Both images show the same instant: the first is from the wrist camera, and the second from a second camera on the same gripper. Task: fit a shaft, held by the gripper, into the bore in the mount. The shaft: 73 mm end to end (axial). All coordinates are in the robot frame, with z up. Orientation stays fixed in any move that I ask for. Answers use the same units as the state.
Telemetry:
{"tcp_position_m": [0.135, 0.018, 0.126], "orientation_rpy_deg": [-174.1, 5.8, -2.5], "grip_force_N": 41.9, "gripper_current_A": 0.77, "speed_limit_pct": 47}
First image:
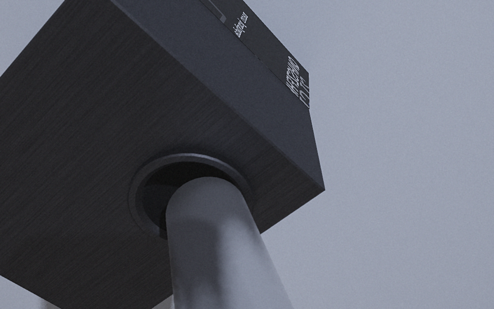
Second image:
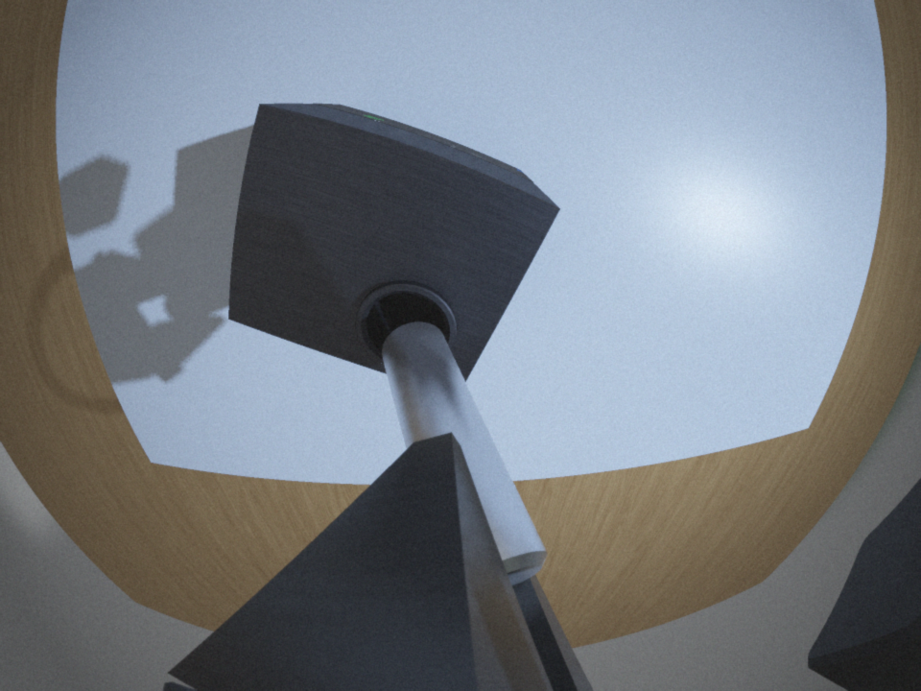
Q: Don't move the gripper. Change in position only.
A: [0.000, 0.000, 0.000]
